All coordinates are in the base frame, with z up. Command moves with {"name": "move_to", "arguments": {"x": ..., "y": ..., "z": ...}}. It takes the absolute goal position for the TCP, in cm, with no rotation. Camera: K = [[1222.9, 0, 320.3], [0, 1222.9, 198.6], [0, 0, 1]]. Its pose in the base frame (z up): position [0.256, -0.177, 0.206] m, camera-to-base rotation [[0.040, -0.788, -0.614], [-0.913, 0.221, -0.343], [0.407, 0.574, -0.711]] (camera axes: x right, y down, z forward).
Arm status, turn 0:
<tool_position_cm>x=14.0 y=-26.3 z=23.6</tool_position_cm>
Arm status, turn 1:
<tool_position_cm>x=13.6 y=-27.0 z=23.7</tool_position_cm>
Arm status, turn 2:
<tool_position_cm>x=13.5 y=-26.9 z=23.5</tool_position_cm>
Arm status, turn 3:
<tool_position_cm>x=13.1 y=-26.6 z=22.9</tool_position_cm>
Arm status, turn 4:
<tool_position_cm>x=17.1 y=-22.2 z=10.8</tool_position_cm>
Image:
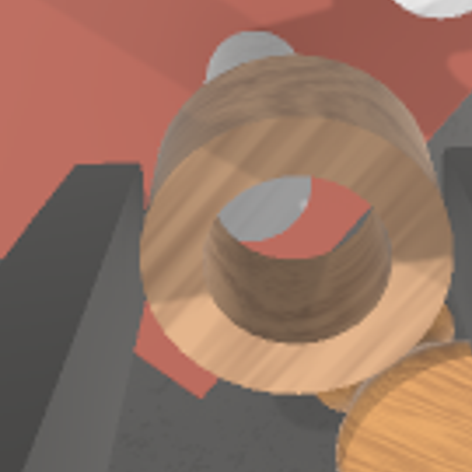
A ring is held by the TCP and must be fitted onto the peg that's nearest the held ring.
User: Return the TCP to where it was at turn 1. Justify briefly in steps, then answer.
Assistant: Now at x=17.1 y=-22.2 z=10.8
Move by x=-3.5 y=-4.8 z=12.9
x: 17.1 - 3.5 = 13.6
y: -22.2 - 4.8 = -27.0
z: 10.8 + 12.9 = 23.7
=> {"name": "move_to", "arguments": {"x": 13.6, "y": -27.0, "z": 23.7}}

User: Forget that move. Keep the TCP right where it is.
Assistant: {"name": "move_to", "arguments": {"x": 17.1, "y": -22.2, "z": 10.8}}

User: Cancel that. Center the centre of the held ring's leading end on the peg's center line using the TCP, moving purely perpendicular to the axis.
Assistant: {"name": "move_to", "arguments": {"x": 17.0, "y": -21.7, "z": 10.6}}
